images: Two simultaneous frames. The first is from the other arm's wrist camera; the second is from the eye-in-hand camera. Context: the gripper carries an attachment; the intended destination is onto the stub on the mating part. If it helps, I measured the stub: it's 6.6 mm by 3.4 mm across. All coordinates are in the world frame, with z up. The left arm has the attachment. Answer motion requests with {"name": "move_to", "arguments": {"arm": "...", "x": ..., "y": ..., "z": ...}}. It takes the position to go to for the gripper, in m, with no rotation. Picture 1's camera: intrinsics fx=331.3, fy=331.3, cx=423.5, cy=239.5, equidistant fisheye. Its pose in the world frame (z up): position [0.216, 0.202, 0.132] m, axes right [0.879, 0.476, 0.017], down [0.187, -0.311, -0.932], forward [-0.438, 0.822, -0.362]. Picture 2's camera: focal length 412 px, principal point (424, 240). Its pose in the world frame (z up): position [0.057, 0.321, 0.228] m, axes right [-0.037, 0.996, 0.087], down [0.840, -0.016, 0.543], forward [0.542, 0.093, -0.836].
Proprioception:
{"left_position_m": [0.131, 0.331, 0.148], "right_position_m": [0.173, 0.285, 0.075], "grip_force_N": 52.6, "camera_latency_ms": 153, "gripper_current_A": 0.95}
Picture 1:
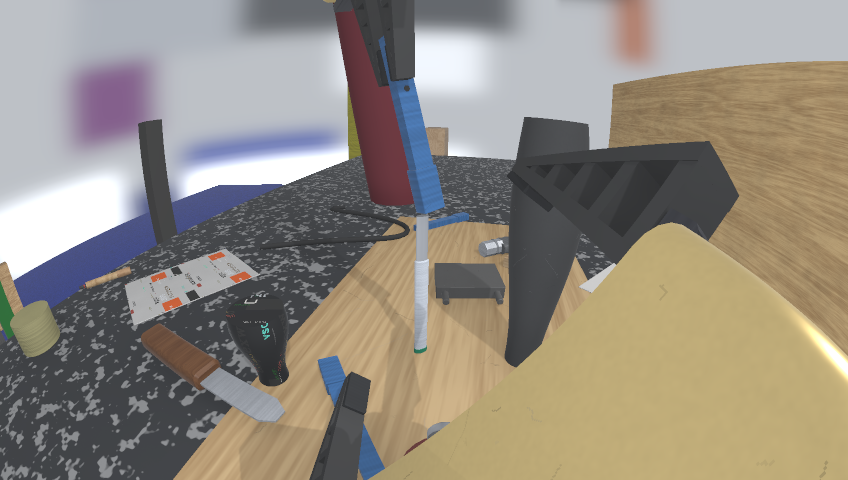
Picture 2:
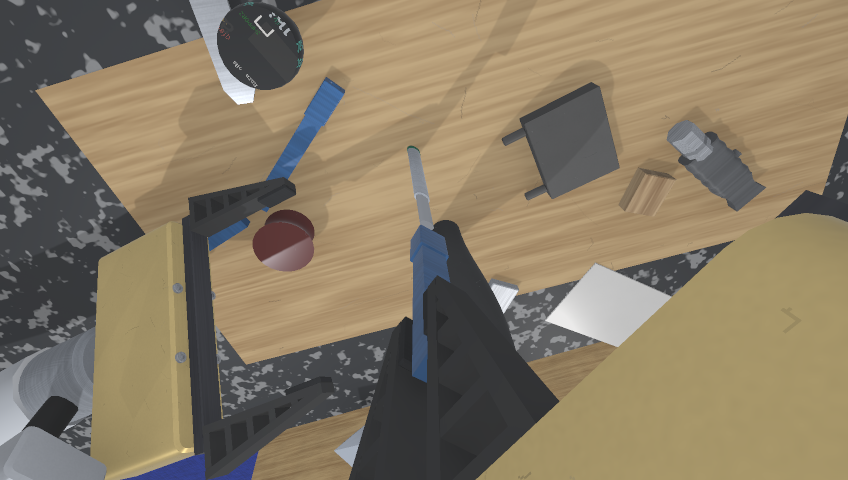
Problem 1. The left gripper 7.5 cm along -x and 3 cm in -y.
{"name": "move_to", "arguments": {"arm": "left", "x": 0.056, "y": 0.301, "z": 0.148}}
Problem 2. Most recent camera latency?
153 ms
